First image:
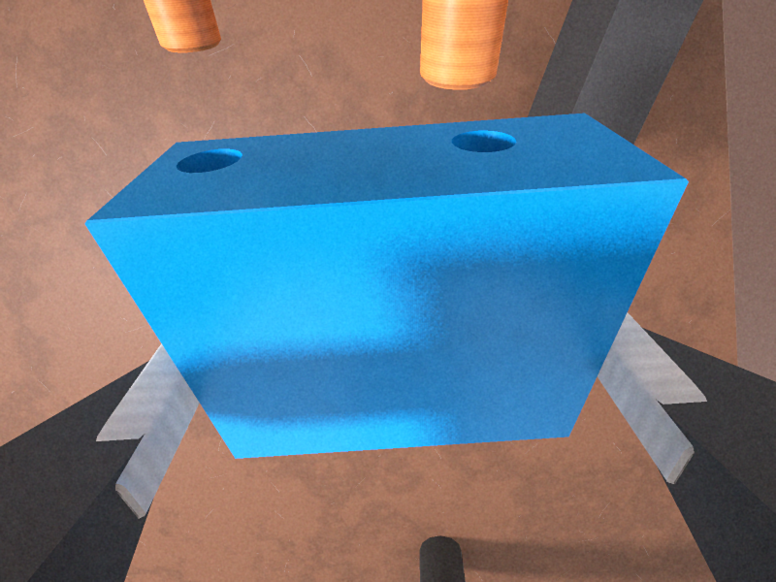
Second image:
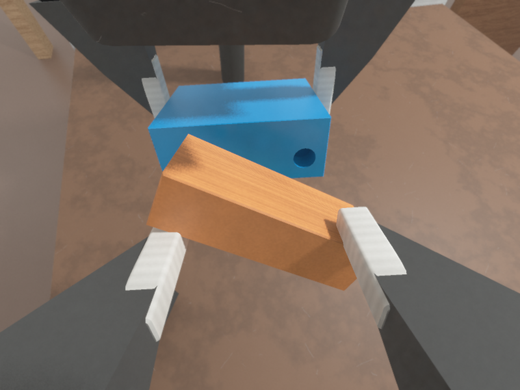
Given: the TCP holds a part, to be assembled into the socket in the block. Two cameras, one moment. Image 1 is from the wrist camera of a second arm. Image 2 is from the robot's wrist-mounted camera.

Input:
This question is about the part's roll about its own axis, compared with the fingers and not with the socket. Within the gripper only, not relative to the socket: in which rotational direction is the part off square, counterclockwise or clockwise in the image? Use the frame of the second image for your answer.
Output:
Clockwise
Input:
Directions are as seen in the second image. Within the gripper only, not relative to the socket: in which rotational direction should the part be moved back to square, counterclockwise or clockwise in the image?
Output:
Counterclockwise
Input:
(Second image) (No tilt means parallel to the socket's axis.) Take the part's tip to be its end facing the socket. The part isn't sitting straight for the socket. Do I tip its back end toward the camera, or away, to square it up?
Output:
Away
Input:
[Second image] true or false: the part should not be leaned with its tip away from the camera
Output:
true
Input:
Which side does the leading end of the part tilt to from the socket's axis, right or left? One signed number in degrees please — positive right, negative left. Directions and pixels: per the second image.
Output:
2
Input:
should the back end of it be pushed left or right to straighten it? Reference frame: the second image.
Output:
right
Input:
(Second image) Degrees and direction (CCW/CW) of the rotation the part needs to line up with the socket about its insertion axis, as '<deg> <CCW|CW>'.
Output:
29 CCW
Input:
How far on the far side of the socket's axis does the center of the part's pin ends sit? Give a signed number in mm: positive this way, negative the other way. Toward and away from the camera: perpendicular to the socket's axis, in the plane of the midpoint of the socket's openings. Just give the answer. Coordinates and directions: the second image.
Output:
0.6
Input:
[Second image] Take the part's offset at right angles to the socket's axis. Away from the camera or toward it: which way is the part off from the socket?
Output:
away
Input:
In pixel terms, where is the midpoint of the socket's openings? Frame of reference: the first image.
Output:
(346,150)
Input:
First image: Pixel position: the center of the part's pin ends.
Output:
(307,60)
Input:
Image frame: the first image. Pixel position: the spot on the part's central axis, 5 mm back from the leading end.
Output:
(300,10)
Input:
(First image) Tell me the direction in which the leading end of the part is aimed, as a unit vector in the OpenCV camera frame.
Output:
[0.02, 0.71, 0.71]
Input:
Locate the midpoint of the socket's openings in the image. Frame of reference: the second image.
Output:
(255,161)
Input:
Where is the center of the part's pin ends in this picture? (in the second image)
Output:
(265,177)
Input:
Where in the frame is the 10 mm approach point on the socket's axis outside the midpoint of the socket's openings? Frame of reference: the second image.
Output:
(256,175)
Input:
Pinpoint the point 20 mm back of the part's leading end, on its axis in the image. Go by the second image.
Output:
(267,211)
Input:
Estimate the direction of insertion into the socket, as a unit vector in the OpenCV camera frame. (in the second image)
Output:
[-0.04, -0.62, 0.78]
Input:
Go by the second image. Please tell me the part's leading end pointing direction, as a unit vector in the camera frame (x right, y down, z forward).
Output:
[0.00, -0.55, 0.84]
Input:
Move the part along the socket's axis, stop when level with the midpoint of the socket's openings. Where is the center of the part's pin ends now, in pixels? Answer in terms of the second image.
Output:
(264,162)
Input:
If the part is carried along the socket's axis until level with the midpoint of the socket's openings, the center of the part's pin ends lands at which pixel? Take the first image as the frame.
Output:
(322,150)
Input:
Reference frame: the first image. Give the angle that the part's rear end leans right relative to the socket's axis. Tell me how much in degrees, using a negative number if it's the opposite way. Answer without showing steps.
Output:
1
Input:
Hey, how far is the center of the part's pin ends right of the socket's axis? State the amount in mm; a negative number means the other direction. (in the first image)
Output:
-3.3
